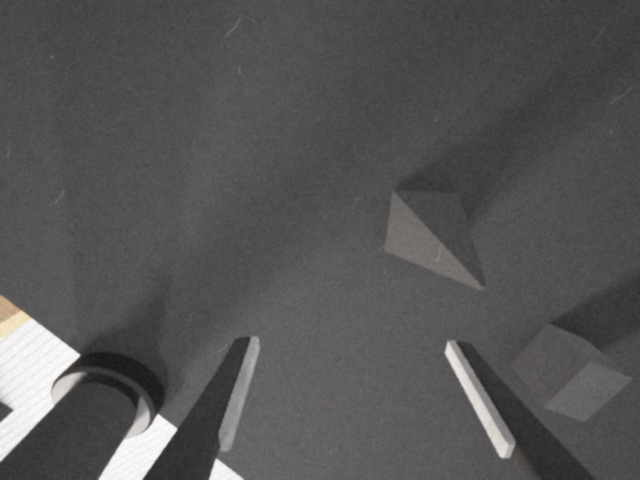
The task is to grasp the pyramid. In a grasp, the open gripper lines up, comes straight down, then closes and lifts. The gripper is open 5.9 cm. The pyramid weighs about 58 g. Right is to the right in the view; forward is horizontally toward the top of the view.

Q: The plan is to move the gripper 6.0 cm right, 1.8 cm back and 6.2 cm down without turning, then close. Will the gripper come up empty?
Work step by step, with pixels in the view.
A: Open fingertips: [398, 289] and [508, 291]
Their height above the table: 6.2 cm
Way in: clear.
Between the pads: nothing. They close 0.7 cm to the side of it.
Answer: Yes

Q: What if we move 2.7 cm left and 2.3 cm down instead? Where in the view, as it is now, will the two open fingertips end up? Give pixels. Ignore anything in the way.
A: [204, 301] and [354, 304]

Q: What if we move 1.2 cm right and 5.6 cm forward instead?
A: [290, 160] and [533, 163]

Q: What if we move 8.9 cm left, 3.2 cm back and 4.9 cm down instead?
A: [112, 323] and [225, 326]

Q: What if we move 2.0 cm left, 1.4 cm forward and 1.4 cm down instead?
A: [207, 283] and [379, 286]
